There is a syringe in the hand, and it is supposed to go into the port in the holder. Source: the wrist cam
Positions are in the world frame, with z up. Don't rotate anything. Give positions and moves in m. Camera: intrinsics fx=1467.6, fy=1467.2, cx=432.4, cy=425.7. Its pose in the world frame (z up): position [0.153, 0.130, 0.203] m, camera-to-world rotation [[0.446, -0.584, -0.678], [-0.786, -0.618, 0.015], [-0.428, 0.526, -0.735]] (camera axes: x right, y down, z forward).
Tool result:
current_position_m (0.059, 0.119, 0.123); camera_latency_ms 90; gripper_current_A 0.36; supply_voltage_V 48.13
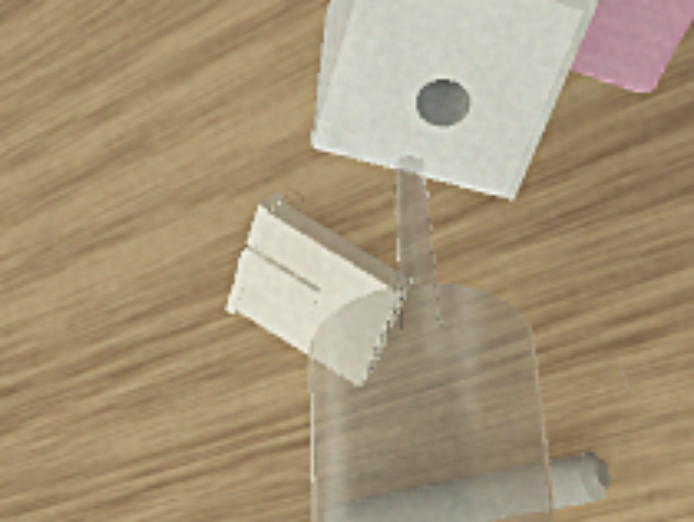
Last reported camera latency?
90 ms
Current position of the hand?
(0.059, 0.119, 0.123)
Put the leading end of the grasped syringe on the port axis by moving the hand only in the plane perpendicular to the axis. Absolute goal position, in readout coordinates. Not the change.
(0.061, 0.116, 0.122)
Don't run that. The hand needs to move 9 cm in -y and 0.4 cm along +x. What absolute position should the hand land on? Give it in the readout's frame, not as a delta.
(0.063, 0.029, 0.123)
